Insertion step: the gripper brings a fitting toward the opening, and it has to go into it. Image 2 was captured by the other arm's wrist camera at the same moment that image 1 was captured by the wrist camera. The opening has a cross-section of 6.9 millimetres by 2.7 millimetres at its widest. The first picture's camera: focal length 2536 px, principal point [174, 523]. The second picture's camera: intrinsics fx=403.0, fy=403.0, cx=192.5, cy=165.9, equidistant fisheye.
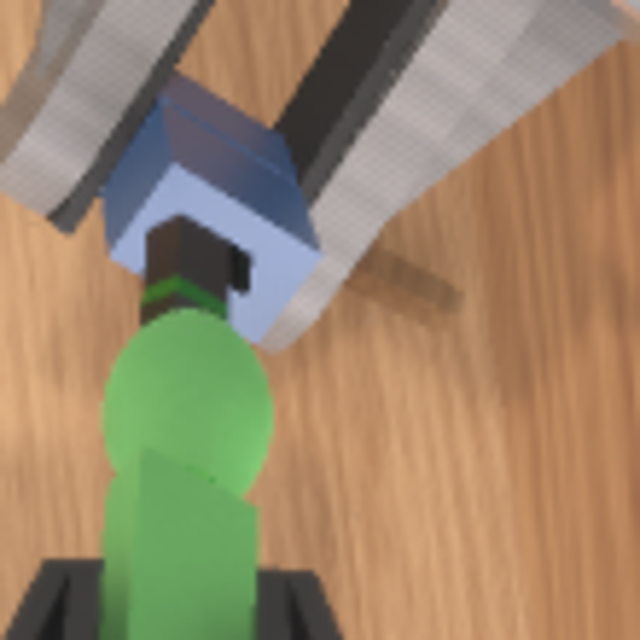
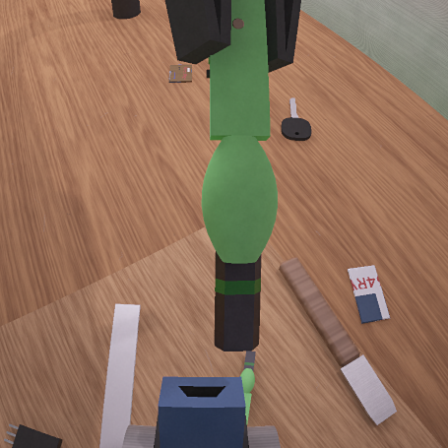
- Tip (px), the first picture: [196, 237]
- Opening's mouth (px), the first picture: [216, 255]
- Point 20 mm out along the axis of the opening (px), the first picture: [247, 387]
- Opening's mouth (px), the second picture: [202, 391]
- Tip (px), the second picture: [237, 348]
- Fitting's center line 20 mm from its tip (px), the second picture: [239, 190]
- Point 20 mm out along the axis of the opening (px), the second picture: [203, 260]
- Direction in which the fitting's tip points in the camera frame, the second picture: [-0.01, 0.99, -0.11]
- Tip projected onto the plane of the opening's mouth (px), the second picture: [234, 403]
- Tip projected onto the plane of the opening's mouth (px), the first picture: [185, 185]
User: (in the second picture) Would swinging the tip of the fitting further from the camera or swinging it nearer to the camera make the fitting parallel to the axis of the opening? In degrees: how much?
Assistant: Further, 11°
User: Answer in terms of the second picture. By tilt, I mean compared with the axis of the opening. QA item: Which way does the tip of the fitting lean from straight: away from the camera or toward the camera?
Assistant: The tip leans 11° toward the camera.
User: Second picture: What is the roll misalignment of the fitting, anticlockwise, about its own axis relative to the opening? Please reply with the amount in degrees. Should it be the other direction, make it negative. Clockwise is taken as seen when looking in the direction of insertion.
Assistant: 1
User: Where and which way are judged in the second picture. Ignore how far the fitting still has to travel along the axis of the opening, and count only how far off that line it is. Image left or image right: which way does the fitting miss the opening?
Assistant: Image right
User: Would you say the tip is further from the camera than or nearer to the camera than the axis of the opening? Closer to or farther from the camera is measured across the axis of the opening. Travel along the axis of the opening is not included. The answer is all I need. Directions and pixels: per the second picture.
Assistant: Nearer
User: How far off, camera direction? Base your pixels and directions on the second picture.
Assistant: 3 mm too close to the camera.
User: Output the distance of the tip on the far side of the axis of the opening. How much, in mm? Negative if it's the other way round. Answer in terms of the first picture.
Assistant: -5
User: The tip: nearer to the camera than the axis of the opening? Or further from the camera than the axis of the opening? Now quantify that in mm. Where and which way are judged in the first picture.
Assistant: Nearer, 5 mm
